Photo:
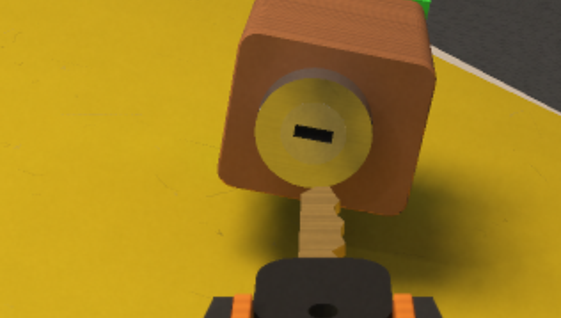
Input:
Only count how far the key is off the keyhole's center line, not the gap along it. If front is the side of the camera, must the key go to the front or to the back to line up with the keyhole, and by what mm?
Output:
To the back, 4.8 mm.
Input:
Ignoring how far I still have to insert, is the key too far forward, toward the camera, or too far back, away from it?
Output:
It's too far forward.
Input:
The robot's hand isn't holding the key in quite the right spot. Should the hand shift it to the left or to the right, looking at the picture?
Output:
It should shift it to the left.
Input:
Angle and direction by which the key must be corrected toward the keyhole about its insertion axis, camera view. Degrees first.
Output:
11° clockwise
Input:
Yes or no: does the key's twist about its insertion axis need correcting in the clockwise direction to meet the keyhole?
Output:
Yes
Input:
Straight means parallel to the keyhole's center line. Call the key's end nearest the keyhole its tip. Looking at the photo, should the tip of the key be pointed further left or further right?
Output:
It should be pointed further right.
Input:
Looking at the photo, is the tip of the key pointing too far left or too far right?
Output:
It's pointing too far left.
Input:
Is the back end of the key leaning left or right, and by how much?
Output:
Right, 2°
